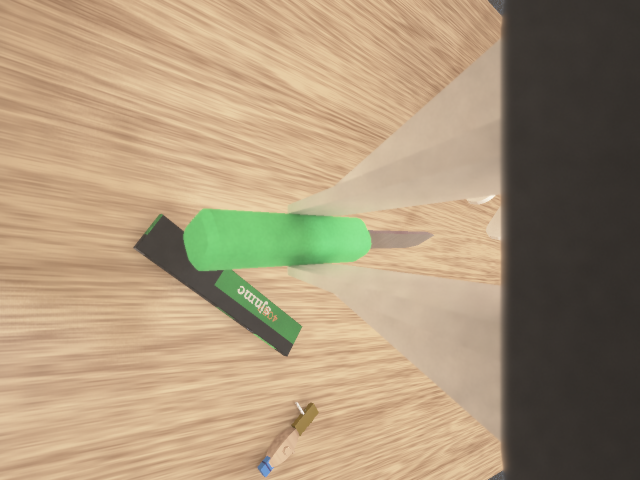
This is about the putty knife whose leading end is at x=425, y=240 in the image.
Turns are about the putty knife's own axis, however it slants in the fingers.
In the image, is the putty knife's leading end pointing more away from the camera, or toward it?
Away
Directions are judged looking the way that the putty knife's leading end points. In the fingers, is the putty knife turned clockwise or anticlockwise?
Anticlockwise
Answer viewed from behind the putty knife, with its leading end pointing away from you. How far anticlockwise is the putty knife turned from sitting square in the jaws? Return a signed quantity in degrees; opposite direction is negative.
28
